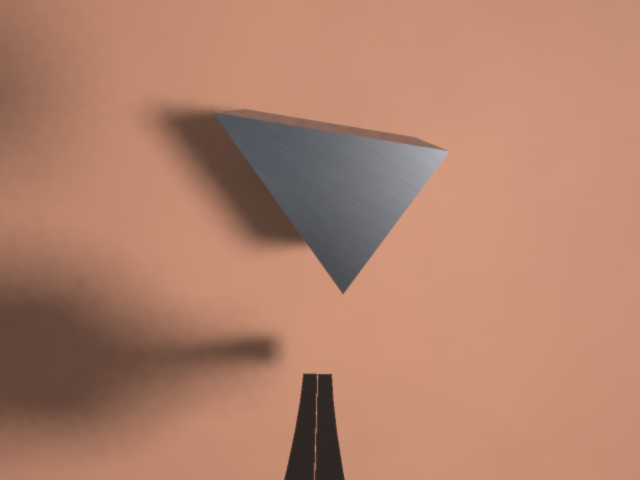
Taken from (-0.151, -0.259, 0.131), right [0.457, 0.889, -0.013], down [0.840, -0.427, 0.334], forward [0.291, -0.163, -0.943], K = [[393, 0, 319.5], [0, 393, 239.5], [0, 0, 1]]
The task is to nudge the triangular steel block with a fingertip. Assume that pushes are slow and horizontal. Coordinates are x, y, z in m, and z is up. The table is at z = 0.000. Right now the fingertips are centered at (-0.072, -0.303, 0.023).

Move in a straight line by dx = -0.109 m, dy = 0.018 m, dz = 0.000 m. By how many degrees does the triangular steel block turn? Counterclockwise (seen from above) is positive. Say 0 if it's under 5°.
0
